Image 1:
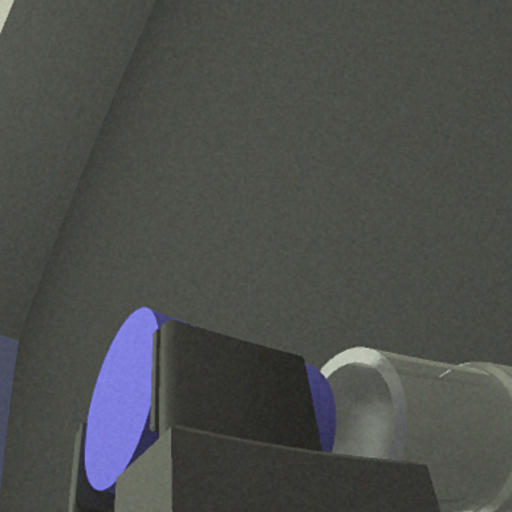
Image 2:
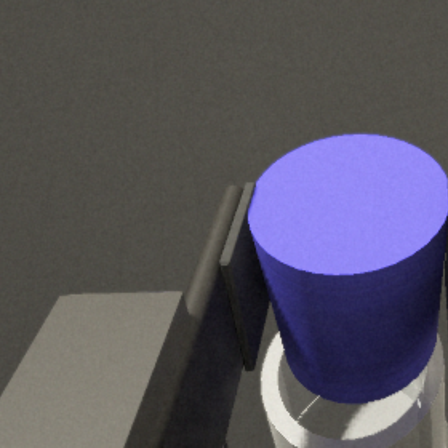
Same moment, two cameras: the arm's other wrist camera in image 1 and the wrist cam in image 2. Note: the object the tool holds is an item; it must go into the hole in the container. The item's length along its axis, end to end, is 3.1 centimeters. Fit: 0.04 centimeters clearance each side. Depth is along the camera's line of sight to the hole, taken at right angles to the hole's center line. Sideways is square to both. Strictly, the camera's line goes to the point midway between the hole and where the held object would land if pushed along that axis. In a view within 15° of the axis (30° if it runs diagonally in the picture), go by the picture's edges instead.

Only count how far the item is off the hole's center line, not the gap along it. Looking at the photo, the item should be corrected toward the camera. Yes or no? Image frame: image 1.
No
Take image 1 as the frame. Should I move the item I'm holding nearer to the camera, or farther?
I should move it farther.
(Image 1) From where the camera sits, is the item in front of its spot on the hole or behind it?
in front
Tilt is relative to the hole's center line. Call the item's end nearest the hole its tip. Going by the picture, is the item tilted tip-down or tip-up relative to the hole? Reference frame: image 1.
tip-down
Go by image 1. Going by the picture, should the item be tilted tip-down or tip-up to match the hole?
tip-up
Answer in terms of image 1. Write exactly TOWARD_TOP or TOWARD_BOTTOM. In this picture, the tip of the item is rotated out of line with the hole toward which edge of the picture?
TOWARD_BOTTOM
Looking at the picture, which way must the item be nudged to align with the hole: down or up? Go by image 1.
Up
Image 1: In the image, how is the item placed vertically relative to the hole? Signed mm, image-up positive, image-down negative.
-2.0 mm
